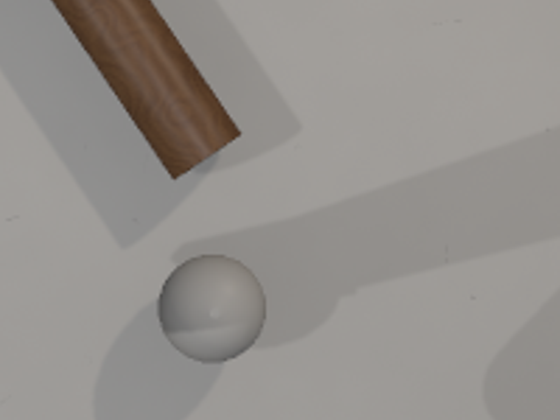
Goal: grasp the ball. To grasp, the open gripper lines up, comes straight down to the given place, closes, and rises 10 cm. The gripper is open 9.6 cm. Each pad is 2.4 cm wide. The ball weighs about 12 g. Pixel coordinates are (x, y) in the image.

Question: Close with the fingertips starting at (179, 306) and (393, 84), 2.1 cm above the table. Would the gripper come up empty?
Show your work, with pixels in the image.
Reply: Way in: a finger hits the ball at (197, 328).
Answer: Yes
